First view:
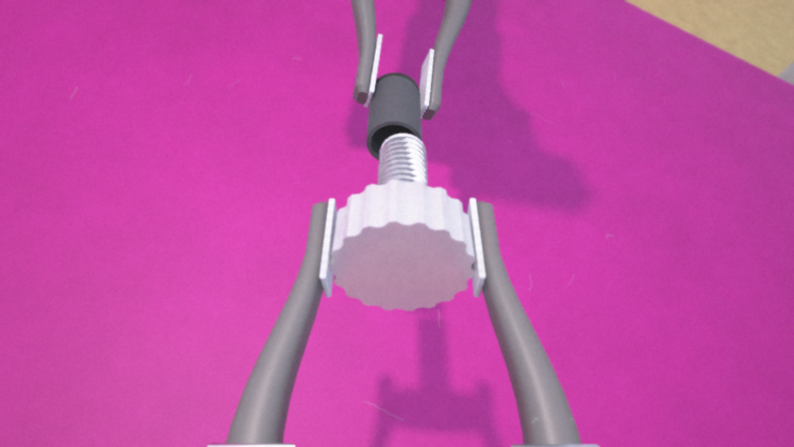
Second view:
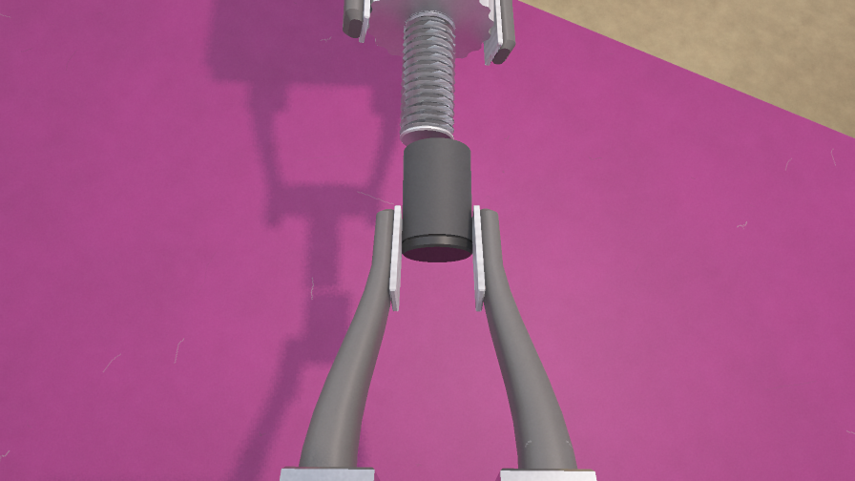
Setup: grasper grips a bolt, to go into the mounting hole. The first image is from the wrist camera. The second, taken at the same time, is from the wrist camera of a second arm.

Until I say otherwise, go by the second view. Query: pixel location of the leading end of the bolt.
[426, 140]
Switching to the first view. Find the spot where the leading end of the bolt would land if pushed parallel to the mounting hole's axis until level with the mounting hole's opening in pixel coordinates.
[402, 144]
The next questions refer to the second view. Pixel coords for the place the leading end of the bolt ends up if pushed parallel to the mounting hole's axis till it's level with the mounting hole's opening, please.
[426, 152]
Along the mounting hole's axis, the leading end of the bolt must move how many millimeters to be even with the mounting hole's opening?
3.6 mm
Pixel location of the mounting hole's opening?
[437, 153]
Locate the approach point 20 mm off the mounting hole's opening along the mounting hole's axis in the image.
[437, 91]
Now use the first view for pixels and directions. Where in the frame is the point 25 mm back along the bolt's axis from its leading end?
[402, 202]
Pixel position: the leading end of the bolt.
[402, 151]
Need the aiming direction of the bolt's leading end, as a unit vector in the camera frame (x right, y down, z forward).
[0.01, -0.73, 0.69]
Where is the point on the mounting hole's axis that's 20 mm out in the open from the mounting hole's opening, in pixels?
[393, 185]
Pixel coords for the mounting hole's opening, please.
[394, 143]
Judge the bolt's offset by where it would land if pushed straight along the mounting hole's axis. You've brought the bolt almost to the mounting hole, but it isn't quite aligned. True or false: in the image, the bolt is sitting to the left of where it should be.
False
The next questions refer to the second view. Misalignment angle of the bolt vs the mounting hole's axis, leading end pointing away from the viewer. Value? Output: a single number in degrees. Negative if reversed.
3
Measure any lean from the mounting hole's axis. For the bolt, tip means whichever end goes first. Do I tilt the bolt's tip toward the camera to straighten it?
Yes.
